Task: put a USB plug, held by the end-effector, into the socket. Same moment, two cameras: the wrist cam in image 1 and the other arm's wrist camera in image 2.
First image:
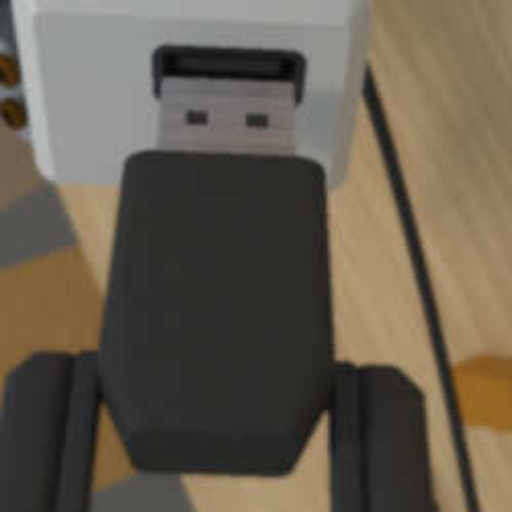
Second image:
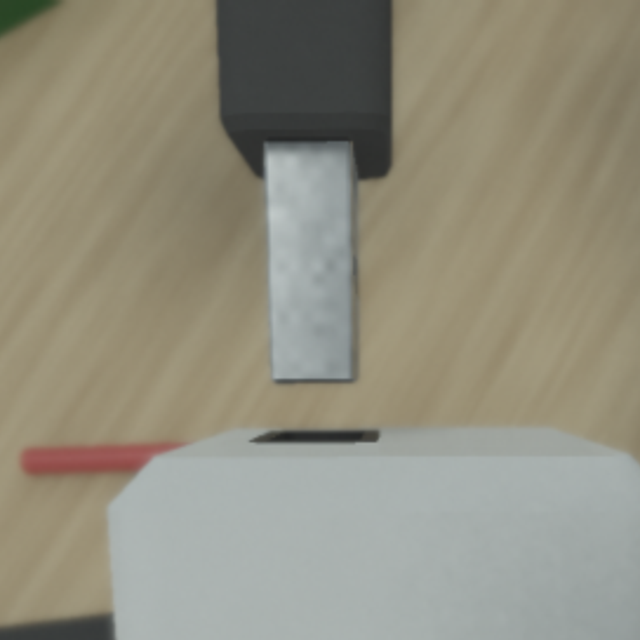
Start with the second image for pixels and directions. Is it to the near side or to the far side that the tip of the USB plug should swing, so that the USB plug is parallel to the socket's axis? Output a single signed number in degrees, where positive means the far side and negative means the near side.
0
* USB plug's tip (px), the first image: [227, 98]
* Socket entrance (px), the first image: [228, 77]
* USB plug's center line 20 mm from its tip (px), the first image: [221, 257]
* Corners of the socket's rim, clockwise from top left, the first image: [161, 52], [297, 58], [292, 102], [162, 96]
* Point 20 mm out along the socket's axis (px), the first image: [222, 230]
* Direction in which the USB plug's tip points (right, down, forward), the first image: [0.02, -0.76, 0.65]
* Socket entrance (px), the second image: [319, 436]
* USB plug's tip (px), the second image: [318, 383]
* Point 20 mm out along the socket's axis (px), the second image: [313, 57]
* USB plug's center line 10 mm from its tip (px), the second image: [315, 197]
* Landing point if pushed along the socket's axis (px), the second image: [319, 436]
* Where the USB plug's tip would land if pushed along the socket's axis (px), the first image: [228, 77]
